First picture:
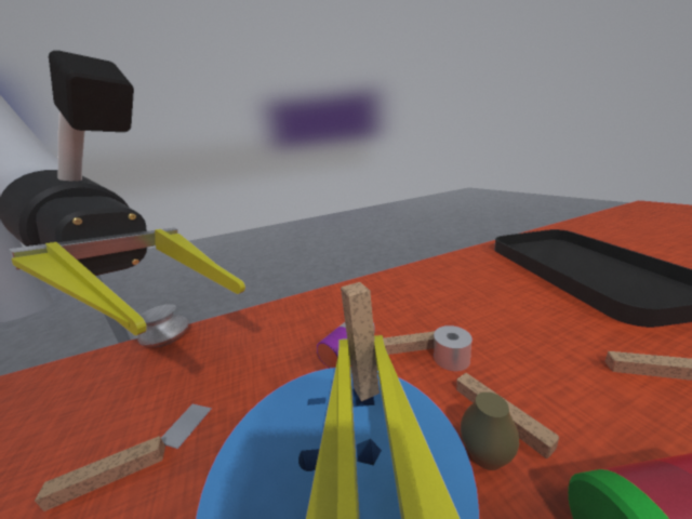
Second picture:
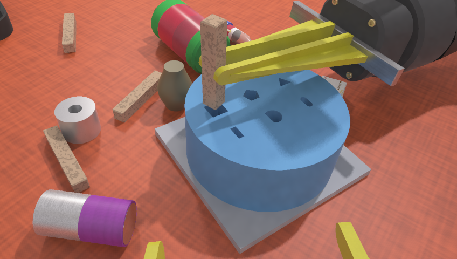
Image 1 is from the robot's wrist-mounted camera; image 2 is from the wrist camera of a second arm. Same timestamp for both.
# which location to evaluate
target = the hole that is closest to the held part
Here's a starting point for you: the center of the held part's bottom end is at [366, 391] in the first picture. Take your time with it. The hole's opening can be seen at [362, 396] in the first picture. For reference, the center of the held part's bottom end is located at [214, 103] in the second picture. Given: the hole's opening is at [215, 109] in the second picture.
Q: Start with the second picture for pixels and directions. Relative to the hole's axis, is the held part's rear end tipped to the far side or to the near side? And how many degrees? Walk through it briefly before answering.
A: Bottom at [214, 103]
50 mm back along its center line: [213, 33]
If it were straight, that would be at [216, 32]
The difference has a component of 1.0 px to the near side
At about 1.0 px/mm, that's 1.0 / 1.0 = 1.0 mm
Its rear end leans asin(1.0 / 50) = 1° that way, so its bottom points to the far side
=> near side, 1°

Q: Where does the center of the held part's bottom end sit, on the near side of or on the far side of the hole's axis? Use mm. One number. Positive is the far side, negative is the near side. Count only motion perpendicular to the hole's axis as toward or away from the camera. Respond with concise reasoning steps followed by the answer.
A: The second picture: bottom at [214, 103], hole at [215, 109]
The first picture: bottom at [366, 391], hole at [362, 396]
Let g be the gap along the axis, d the offset away from the second picture's camera, and s the offset to the right in the second picture
s ≈ -1.3 mm
In the second picture it looks 3.5 mm out along the axis: 0.74 g + 0.67 d = 3.5
In the first picture it looks 2.2 mm out along the axis: 0.67 g - 0.42 d - 0.61 s = 2.2
Solving: g = 3.2 mm, d = 1.7 mm
=> 1.7

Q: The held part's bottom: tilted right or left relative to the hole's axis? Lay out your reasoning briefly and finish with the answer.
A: Bottom at [214, 103]
50 mm back along its center line: [213, 33]
If it were straight, that would be at [216, 32]
The difference has a component of 2.7 px left
At about 1.89 px/mm, that's 2.7 / 1.89 = 1.4 mm
Its rear end leans asin(1.4 / 50) = 2° that way, so its bottom points right
=> right

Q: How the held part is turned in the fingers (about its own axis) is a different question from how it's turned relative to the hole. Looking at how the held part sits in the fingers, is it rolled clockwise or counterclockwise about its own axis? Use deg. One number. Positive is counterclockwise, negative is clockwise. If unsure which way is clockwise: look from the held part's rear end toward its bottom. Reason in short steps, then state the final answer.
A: Across its bottom, its midline runs from [208, 100] to [219, 106]
Square in the fingers, that would run from [210, 99] to [217, 107]
So it's rolled about 21° counterclockwise
=> 21

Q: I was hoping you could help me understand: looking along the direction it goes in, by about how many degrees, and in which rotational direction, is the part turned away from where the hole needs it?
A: 21° counterclockwise

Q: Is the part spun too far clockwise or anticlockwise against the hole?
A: anticlockwise

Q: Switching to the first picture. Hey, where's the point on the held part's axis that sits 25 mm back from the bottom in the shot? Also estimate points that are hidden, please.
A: [361, 350]

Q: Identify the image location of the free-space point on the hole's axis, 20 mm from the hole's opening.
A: [359, 366]

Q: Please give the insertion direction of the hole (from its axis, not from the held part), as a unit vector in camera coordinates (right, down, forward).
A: [0.11, 0.92, 0.36]

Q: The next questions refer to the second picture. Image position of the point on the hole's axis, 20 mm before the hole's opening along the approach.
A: [216, 84]

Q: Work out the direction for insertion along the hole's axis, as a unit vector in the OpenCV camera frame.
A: [-0.06, 0.71, 0.71]

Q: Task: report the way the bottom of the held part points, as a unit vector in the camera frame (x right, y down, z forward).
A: [-0.03, 0.69, 0.72]

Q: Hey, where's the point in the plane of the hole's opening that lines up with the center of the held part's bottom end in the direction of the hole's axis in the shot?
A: [213, 107]

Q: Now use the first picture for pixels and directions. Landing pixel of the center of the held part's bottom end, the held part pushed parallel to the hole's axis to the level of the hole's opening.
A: [366, 395]
